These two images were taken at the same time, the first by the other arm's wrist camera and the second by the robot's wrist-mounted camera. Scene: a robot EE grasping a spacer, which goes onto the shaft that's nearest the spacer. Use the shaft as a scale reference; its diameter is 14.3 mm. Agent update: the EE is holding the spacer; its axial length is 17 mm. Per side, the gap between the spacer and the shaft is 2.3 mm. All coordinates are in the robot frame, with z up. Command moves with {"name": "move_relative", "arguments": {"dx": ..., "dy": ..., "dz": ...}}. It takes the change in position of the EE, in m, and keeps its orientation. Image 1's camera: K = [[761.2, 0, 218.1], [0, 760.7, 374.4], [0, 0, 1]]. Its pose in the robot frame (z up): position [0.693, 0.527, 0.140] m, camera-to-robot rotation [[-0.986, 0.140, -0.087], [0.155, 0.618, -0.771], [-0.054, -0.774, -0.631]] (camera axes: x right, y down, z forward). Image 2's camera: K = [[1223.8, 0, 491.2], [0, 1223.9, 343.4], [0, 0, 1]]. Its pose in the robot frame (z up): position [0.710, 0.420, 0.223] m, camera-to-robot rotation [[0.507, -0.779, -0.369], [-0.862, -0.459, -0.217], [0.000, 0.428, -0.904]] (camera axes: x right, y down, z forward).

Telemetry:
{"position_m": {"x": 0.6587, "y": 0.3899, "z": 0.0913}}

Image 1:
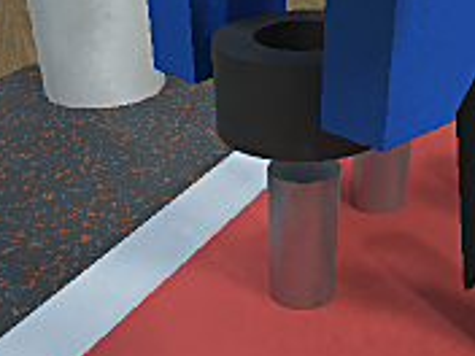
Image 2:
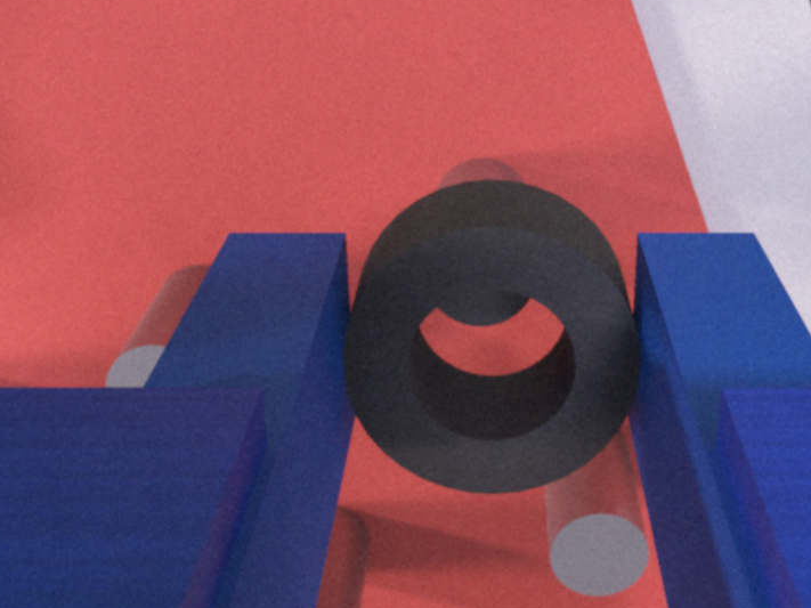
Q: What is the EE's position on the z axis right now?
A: 0.0913 m

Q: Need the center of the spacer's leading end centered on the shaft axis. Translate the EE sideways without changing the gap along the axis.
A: {"name": "move_relative", "arguments": {"dx": 0.0003, "dy": 0.0019, "dz": 0.0000}}
